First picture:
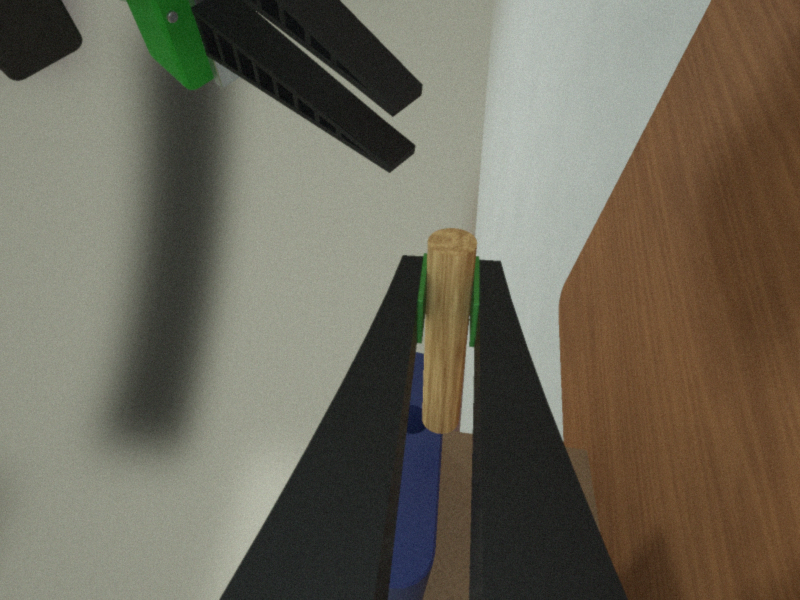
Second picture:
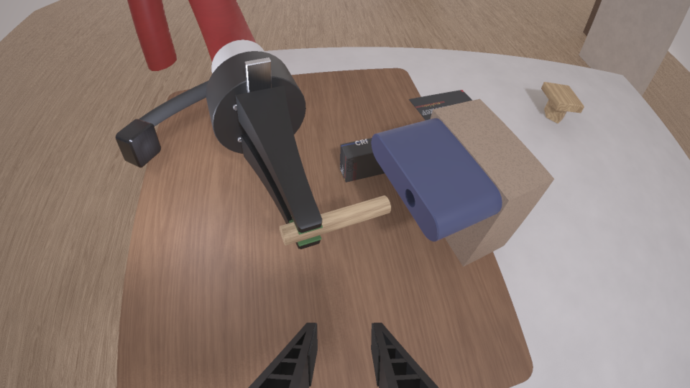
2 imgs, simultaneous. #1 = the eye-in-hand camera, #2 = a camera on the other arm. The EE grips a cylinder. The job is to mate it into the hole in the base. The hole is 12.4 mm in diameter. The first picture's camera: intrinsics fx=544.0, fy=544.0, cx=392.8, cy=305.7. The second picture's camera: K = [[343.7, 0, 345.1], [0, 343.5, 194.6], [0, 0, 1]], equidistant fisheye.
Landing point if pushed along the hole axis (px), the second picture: (402, 198)
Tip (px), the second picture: (386, 204)
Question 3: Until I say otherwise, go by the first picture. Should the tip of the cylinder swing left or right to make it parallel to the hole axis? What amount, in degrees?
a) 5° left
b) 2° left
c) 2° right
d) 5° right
a
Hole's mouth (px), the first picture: (411, 419)
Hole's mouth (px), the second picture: (410, 198)
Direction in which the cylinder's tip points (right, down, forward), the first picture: [0.02, 0.75, 0.67]
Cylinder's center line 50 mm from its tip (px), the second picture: (315, 226)
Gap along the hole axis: 12.5 mm
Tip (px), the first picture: (440, 418)
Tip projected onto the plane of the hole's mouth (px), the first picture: (435, 439)
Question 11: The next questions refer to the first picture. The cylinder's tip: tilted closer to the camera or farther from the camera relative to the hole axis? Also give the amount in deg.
0°
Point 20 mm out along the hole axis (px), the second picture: (382, 208)
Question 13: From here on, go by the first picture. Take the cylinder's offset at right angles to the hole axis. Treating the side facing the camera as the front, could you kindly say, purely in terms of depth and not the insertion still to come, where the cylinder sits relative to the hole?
In front of it
